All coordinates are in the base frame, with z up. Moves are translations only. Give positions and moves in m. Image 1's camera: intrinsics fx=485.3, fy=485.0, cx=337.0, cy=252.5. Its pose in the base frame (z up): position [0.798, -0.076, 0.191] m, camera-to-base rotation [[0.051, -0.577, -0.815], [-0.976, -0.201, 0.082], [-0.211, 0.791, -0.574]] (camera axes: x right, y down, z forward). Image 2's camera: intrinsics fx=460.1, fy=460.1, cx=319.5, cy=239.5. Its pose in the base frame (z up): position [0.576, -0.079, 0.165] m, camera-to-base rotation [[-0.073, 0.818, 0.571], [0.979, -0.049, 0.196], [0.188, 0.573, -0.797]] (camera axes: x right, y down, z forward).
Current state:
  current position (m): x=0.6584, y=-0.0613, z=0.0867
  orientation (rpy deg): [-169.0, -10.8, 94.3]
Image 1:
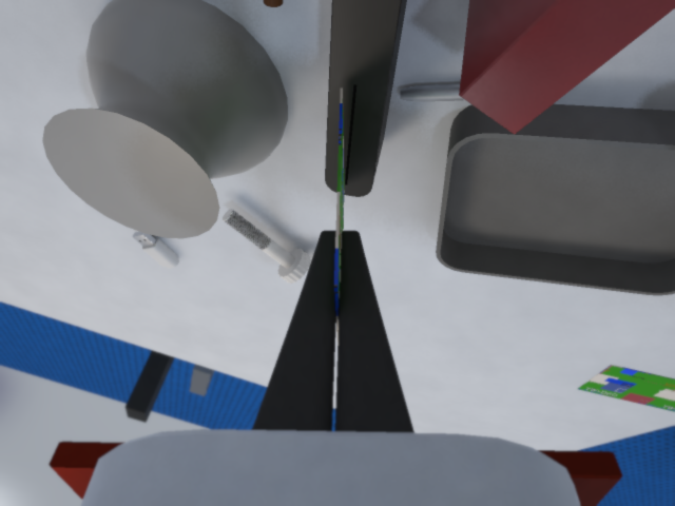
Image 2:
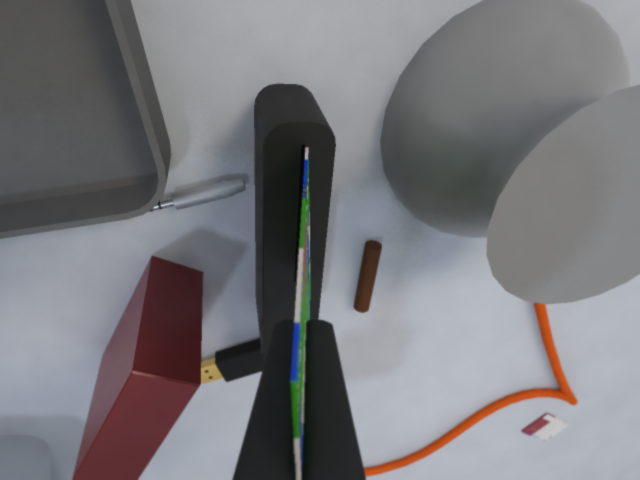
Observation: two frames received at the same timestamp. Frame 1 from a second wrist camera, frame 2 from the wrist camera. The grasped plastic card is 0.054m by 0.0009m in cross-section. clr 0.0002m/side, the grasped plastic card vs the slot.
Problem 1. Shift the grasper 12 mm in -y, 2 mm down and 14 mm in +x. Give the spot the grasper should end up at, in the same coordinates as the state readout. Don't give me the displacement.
x=0.6724, y=-0.0733, z=0.0847

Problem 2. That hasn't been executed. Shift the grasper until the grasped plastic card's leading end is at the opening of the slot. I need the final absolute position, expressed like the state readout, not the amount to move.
x=0.6585, y=-0.0640, z=0.0843
